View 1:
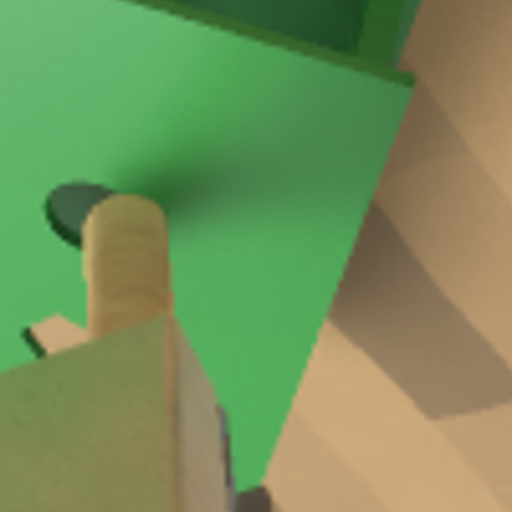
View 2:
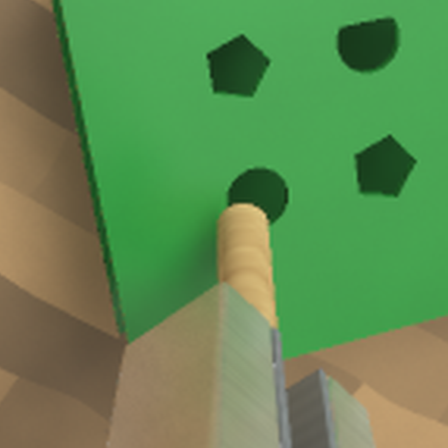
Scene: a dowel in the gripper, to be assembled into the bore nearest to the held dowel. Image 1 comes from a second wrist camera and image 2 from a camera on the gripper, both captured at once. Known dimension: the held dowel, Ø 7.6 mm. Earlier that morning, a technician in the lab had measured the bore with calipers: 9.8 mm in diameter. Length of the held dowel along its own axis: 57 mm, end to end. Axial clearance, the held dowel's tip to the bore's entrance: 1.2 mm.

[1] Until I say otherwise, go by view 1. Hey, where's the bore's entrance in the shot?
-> [93, 219]

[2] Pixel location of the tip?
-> [126, 222]

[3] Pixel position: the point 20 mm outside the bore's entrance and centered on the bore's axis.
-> [26, 387]

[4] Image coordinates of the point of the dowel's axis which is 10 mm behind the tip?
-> [129, 291]

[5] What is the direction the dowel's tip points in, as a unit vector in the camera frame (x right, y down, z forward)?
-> [-0.01, -0.48, 0.87]

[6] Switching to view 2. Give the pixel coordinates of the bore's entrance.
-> [257, 198]

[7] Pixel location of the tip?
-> [242, 220]

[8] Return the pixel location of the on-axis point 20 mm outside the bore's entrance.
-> [299, 246]

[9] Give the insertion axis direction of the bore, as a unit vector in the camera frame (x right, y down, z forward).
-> [-0.23, -0.22, 0.95]

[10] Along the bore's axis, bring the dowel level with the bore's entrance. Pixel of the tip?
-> [240, 218]

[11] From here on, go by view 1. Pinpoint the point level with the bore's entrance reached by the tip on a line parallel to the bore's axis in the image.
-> [129, 213]

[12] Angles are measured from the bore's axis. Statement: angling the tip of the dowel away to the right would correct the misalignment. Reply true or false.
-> true

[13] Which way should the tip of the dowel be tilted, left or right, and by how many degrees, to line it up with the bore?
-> Right, 13.6 degrees

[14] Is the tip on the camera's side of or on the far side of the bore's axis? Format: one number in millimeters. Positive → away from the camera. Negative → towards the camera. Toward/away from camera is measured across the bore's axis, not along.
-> -3

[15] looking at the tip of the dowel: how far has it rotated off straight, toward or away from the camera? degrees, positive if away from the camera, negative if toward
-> +15.7°

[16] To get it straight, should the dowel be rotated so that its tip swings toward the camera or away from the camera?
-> Toward the camera
